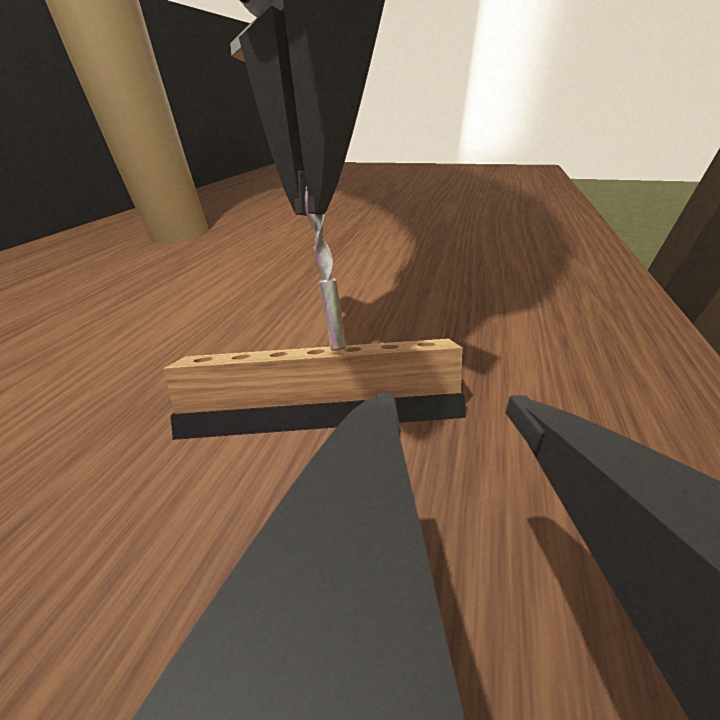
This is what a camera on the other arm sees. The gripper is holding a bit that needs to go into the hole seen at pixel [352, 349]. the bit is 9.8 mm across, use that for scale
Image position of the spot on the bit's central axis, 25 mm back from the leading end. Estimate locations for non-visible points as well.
(331, 304)

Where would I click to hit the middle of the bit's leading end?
(338, 348)

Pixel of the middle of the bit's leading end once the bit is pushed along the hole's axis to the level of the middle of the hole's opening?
(338, 349)

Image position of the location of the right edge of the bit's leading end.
(345, 347)

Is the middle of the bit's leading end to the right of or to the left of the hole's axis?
Left

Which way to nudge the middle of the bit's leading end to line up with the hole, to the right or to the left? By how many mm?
8 mm right

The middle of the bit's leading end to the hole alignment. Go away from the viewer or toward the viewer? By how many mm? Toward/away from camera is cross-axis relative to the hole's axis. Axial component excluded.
Unclear from this view: probably between 7 mm toward and 3 mm away. A closer look or another angle would help.

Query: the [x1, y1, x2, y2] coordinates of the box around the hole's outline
[343, 347, 361, 351]

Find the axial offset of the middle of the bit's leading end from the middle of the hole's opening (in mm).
1

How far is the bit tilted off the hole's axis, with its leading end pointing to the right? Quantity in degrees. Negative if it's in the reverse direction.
+5

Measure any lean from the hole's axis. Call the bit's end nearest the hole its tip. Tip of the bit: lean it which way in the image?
Left

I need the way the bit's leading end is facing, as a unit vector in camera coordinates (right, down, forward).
[0.15, 0.96, 0.25]

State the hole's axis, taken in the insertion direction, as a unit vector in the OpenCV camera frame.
[0.06, 0.96, 0.28]

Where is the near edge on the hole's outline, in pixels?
(353, 351)
